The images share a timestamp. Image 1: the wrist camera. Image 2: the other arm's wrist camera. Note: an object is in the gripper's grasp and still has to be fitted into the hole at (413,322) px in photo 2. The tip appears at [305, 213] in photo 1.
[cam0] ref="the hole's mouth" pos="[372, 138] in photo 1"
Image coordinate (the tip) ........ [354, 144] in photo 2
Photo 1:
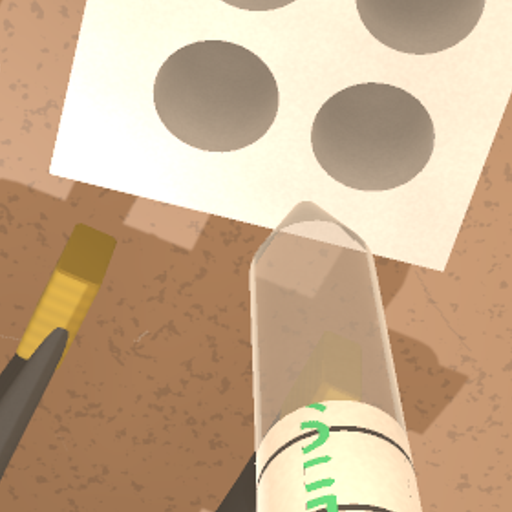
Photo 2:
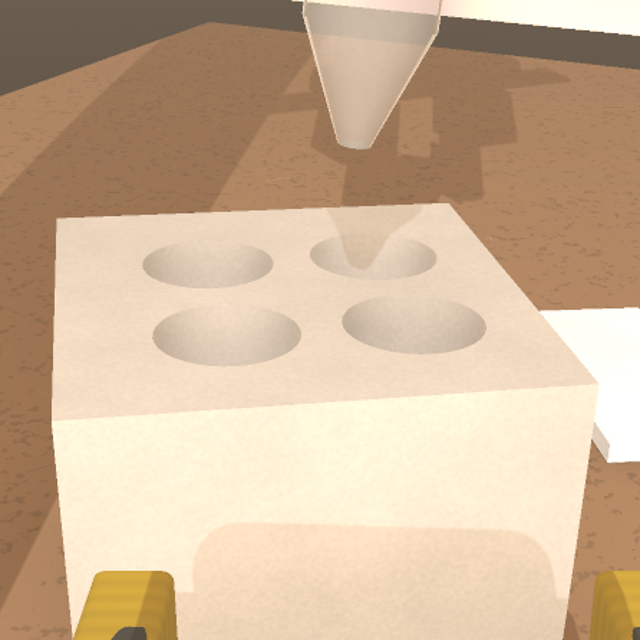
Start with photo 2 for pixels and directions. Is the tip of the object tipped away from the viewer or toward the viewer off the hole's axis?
Toward
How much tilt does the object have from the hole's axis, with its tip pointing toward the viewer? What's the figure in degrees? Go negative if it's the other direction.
3.2
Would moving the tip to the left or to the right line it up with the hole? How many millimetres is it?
Right, 10 mm
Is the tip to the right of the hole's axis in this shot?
No
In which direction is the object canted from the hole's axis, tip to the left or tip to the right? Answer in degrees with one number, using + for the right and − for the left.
-5.7
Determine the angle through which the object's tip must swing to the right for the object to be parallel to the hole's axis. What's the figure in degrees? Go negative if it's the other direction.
5.7
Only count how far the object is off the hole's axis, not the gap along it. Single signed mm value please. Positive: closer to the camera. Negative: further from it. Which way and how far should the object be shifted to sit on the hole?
-3
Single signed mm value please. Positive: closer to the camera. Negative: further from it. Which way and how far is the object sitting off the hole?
3
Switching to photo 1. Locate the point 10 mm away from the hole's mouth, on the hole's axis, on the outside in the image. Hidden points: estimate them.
[372, 167]
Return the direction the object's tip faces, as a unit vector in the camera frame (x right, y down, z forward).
[-0.11, -0.42, 0.90]
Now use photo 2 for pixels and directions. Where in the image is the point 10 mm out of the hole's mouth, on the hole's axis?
[417, 260]
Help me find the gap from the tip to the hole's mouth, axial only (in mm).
28 mm
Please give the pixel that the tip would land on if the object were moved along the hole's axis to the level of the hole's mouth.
[348, 329]
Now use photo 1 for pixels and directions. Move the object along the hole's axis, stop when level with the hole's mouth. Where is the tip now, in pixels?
[314, 127]
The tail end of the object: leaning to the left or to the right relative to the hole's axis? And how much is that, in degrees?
Right, 6.5 deg
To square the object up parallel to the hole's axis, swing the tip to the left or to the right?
Right
